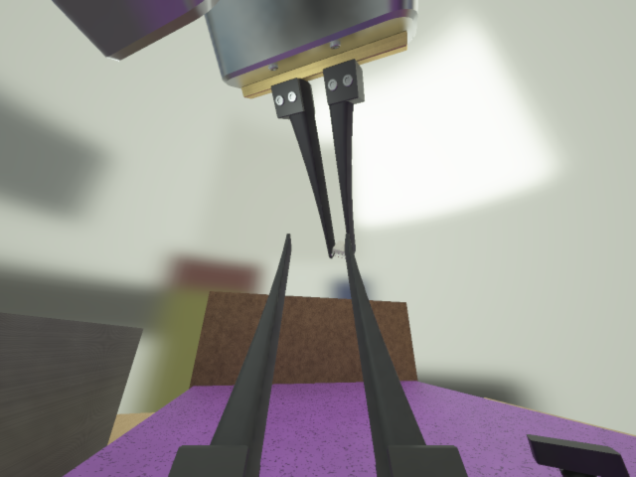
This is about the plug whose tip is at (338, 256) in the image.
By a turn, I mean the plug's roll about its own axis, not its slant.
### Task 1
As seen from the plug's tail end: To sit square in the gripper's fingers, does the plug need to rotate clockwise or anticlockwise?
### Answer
clockwise
